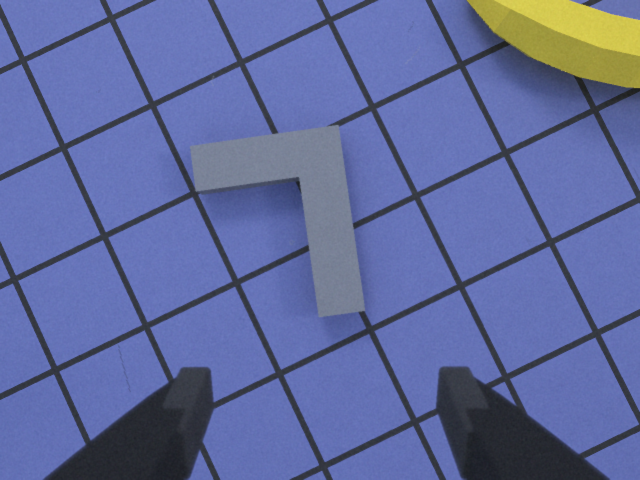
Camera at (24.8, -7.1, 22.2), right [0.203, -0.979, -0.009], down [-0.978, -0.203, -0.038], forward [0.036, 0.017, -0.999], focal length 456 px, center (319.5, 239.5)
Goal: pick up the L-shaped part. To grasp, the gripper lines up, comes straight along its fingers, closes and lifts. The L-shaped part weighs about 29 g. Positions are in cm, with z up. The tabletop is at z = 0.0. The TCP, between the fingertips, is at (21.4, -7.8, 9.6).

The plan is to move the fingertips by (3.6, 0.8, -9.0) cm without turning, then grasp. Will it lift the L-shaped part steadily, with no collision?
Yes.

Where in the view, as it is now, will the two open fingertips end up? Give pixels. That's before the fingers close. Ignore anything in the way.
(258, 254) and (387, 254)

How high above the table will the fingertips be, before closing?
0.6 cm
